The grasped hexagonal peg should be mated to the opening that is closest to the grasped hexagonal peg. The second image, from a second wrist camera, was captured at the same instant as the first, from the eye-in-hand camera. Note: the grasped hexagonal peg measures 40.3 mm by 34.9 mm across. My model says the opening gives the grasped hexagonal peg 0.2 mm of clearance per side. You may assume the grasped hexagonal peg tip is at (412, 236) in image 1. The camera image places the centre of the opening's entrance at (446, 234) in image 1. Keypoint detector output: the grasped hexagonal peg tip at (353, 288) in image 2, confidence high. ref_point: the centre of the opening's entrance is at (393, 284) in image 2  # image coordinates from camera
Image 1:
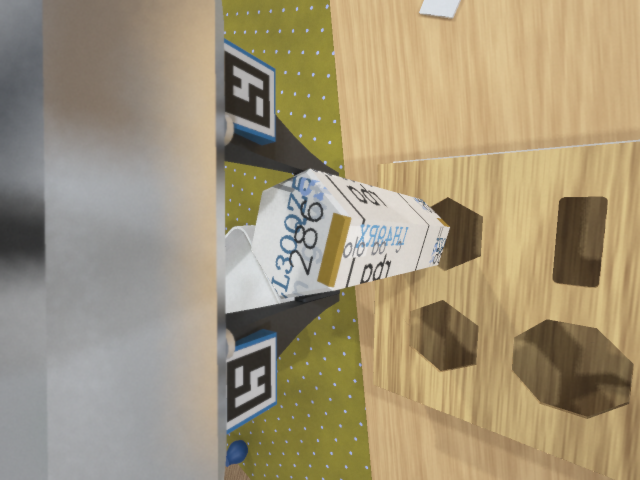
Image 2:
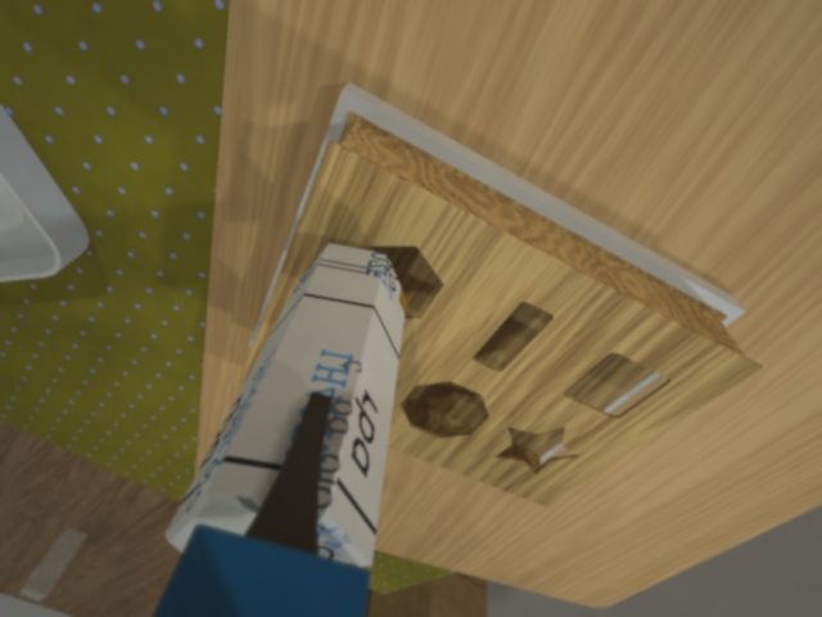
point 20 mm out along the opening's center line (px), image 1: (434, 237)
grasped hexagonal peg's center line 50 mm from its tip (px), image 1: (368, 236)
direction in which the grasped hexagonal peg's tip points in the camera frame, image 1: [0.60, -0.01, 0.80]
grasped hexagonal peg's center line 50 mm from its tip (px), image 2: (322, 384)
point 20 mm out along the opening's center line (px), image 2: (385, 316)
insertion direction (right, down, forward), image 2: [0.10, -0.62, 0.77]
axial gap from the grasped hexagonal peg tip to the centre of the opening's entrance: 12 mm
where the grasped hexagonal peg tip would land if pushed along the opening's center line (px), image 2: (359, 270)
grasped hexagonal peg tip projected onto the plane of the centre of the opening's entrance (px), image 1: (420, 234)

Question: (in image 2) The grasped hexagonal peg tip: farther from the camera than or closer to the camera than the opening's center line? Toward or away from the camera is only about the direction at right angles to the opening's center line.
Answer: closer

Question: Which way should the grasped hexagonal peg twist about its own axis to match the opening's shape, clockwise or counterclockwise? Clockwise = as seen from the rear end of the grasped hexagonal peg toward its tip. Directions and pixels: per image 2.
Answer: counterclockwise

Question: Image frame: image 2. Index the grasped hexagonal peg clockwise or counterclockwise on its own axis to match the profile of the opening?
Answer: counterclockwise

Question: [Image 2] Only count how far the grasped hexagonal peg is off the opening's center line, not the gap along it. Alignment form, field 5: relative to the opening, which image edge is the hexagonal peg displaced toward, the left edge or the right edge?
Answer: Left edge

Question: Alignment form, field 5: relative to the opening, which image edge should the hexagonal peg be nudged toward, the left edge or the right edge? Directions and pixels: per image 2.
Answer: Right edge

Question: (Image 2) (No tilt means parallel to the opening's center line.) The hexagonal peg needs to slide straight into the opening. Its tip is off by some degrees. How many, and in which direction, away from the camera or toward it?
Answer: 4.5 degrees, away from the camera.

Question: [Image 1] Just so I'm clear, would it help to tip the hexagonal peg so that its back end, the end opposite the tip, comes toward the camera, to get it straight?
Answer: No

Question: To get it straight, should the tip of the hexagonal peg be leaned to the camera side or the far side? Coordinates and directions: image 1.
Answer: Lean it 1.5° to the camera side.
